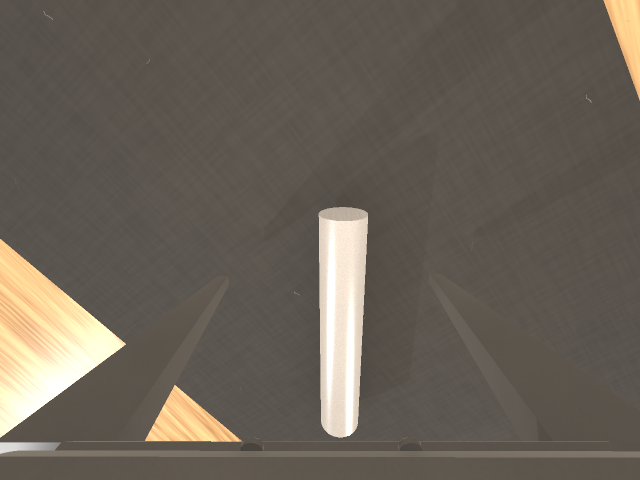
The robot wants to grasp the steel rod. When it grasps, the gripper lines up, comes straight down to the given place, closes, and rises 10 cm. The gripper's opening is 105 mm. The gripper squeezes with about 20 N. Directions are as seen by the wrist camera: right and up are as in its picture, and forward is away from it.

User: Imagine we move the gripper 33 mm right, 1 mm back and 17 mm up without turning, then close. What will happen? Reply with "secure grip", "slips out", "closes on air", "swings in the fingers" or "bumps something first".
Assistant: swings in the fingers

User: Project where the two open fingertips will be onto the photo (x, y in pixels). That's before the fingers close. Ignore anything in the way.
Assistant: (291, 248) and (493, 245)

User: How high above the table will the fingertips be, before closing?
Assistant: 8 mm

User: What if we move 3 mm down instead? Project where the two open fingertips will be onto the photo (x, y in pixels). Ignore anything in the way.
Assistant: (228, 286) and (429, 284)
